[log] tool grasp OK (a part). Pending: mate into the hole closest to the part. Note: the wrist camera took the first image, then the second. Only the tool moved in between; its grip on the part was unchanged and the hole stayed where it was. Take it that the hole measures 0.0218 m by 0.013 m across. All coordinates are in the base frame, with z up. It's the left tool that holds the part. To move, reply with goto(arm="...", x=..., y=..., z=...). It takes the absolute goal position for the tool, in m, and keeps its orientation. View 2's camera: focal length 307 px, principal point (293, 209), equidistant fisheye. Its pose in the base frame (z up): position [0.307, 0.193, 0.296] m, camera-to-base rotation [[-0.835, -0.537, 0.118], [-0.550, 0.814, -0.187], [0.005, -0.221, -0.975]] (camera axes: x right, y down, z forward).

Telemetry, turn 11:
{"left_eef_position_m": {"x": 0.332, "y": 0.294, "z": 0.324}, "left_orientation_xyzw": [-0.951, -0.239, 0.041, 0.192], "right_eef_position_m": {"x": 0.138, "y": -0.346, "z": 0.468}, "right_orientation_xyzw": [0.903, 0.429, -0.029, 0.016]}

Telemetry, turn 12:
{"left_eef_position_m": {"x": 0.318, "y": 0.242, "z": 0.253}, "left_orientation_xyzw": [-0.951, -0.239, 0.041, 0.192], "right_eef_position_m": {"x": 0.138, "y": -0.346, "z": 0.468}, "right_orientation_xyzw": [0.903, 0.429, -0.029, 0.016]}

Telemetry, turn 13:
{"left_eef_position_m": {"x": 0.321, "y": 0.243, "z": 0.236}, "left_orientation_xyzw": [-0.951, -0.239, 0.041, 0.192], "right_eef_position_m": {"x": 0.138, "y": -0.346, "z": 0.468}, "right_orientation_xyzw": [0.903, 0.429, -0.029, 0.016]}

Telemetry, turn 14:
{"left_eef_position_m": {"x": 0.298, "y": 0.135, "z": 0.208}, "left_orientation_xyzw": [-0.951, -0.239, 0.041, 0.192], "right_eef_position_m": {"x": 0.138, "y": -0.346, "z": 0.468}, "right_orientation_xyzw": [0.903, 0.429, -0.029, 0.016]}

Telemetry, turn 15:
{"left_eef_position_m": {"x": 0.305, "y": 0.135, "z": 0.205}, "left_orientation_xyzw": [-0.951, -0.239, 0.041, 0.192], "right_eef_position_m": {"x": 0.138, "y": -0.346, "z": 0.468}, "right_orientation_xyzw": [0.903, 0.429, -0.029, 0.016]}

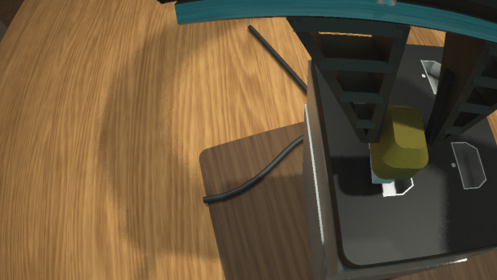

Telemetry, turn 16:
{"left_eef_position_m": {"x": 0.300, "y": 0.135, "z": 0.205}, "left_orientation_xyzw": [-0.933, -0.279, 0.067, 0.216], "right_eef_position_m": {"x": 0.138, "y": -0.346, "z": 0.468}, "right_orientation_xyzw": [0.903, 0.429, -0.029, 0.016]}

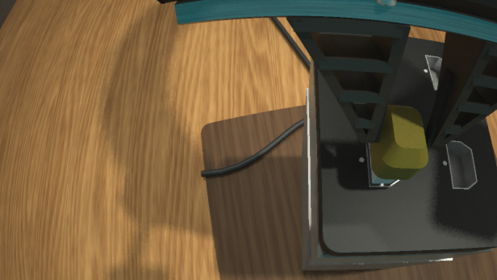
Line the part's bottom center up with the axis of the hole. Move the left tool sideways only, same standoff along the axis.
goto(arm="left", x=0.300, y=0.135, z=0.205)

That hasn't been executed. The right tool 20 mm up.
goto(arm="right", x=0.138, y=-0.346, z=0.488)
